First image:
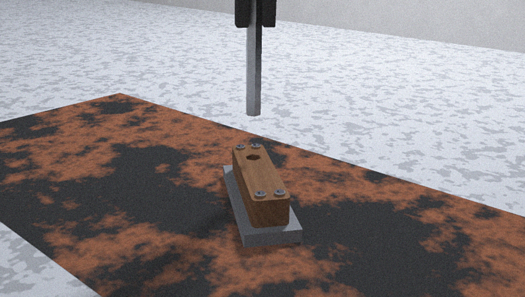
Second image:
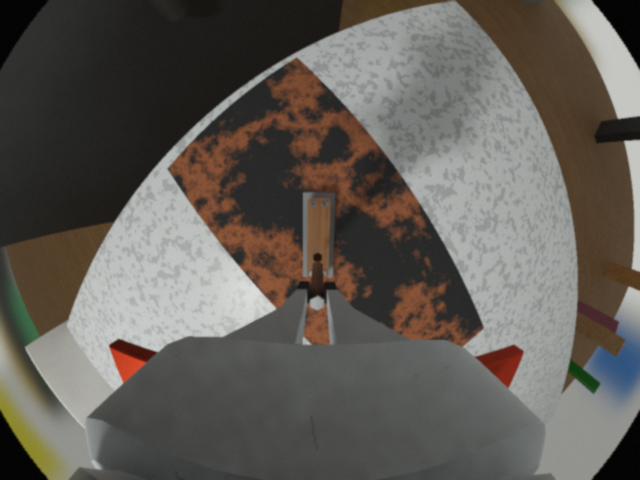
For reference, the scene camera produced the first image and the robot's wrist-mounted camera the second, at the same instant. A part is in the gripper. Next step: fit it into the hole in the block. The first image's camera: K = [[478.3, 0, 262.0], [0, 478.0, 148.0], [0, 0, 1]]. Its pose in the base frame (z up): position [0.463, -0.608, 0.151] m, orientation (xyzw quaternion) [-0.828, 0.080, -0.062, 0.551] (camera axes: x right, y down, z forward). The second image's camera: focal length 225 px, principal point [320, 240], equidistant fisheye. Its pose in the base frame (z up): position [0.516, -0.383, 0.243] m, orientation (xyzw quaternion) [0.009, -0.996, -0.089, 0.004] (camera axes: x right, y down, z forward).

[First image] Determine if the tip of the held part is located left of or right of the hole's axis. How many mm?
0.1 mm left
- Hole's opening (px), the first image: [253, 157]
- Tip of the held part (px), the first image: [253, 114]
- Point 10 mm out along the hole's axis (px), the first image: [253, 143]
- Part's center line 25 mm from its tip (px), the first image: [253, 75]
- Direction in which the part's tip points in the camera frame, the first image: [-0.02, 0.92, 0.38]
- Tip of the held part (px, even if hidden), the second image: [317, 266]
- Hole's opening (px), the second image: [317, 257]
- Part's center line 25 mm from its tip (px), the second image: [317, 275]
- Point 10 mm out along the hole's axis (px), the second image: [317, 260]
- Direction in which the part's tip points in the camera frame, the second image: [0.00, -0.18, 0.98]
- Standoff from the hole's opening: 29.5 mm
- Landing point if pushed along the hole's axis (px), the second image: [317, 257]
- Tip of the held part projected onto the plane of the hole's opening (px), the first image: [252, 157]
